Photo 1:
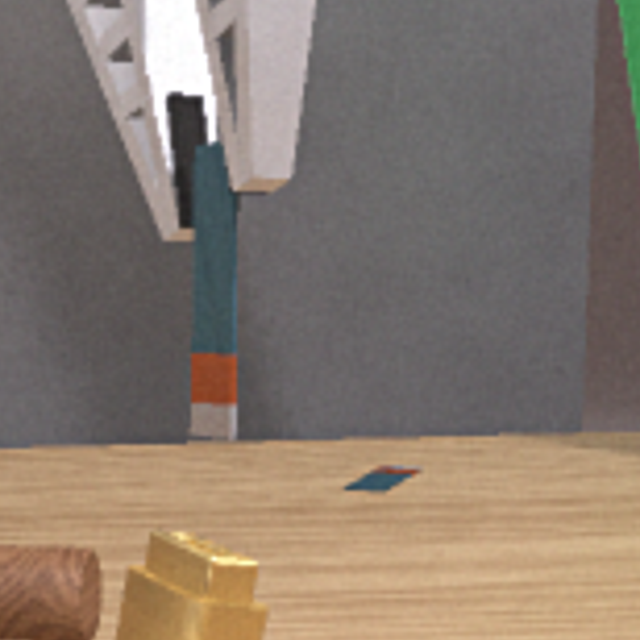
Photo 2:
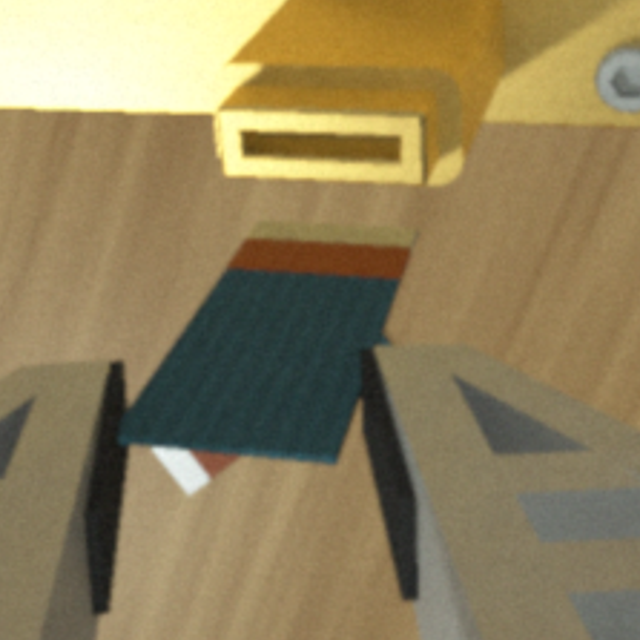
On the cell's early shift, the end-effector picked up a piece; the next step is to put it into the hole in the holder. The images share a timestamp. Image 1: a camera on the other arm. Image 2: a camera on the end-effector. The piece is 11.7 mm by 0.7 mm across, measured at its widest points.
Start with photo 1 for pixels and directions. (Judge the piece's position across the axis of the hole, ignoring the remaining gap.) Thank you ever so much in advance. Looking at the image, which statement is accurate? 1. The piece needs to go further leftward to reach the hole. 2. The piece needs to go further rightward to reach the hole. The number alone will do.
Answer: 2

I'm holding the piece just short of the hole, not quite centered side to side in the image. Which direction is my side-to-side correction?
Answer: Rightward.

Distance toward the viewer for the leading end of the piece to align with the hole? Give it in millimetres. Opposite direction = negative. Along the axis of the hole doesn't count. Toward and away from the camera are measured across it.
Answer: 4.6

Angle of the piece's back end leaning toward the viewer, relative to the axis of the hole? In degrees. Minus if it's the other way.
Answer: -1

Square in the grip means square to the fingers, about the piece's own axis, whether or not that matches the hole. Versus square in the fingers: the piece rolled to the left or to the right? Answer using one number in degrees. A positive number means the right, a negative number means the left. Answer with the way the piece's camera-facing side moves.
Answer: -2

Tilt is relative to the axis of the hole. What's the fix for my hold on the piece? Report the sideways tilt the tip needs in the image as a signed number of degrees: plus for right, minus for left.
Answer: -9°

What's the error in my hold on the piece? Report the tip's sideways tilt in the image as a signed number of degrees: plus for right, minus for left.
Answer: 9°
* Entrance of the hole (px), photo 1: x=203, y=545
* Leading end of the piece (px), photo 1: x=212, y=436
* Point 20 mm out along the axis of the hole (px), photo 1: x=233, y=380
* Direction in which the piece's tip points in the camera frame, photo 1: [-0.01, 0.99, 0.10]
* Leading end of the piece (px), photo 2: x=336, y=228
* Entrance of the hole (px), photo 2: x=319, y=147
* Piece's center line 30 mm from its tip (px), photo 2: x=244, y=405
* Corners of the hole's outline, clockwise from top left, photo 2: x=242, y=132, x=397, y=138, x=398, y=162, x=244, y=155
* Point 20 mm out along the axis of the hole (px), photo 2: x=244, y=258
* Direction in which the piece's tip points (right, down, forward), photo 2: [0.26, -0.29, 0.92]
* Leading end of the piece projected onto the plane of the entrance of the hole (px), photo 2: x=375, y=160
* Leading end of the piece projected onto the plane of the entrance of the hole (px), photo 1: x=194, y=538

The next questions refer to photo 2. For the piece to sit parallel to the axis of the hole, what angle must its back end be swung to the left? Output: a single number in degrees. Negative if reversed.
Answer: 4
